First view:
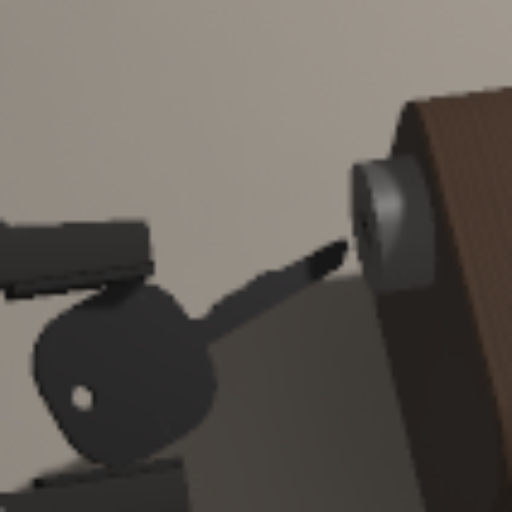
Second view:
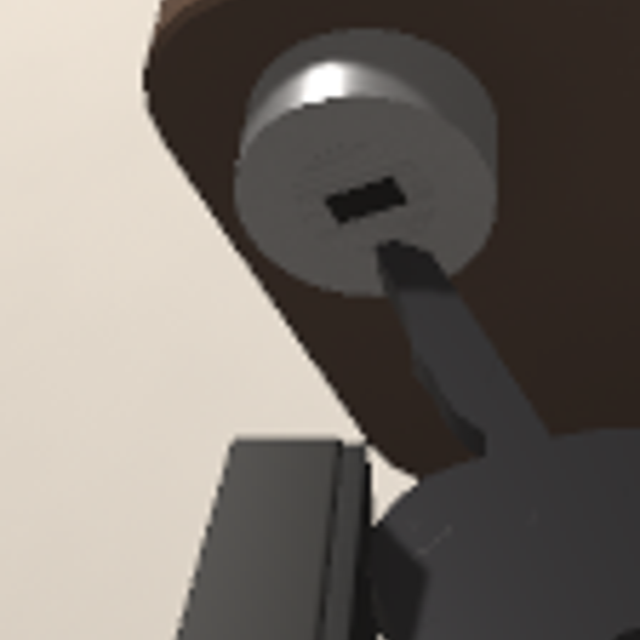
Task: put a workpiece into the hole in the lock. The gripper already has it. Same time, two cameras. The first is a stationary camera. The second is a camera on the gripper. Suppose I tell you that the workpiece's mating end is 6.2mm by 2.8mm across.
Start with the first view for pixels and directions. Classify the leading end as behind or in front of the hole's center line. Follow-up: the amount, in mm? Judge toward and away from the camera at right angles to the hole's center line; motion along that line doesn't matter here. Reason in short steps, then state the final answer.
The first view: leading end at [344, 243], hole at [365, 228]
The second view: leading end at [386, 255], hole at [365, 200]
Let g be the gap along the axis, d the offset away from the first view's camera, and s the offset downward in the first view
s ≈ 2.0 mm
In the first view it looks 3.9 mm out along the axis: 0.98 g + 0.2 d = 3.9
In the second view it looks 4.5 mm out along the axis: 0.65 g + 0.76 d - 0.06 s = 4.5
Solving: g = 3.3 mm, d = 3.2 mm
So: behind, 3.2 mm

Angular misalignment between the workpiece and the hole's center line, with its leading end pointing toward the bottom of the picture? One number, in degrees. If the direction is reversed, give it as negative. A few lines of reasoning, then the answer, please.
Leading end at [344, 243]
50 mm back along its center line: [98, 388]
If it were straight, that would be at [53, 284]
The difference has a component of 108.4 px toward the bottom of the picture
At about 6.02 px/mm, that's 108.4 / 6.02 = 18.0 mm
Its tail end leans asin(18.0 / 50) = 21° that way, so its leading end points toward the top of the picture
So: -21

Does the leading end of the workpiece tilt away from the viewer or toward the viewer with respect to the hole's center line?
away

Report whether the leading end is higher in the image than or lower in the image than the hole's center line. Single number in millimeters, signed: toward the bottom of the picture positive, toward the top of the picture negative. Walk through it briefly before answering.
Leading end at [344, 243], hole at [365, 228]
Gap along the axis ≈ 3.3 mm
Pushed straight in, it lands at [363, 240]
Its miss has a component of 11.9 px toward the bottom of the picture
Scale that way ≈ 5.92 px/mm
Offset = 11.9 / 5.92 = 2.0 mm
So: 2.0

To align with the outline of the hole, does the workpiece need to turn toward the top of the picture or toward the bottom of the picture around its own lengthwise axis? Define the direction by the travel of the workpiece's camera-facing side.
up

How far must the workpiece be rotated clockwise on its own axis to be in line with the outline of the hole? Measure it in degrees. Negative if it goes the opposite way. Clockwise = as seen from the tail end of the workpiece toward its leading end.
-22
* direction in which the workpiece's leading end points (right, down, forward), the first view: [0.84, -0.47, 0.29]
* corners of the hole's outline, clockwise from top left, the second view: [321, 197], [393, 175], [409, 202], [338, 224]
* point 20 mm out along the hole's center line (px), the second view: [347, 365]
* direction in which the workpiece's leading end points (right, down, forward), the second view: [-0.36, -0.53, 0.76]
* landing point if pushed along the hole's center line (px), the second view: [388, 230]
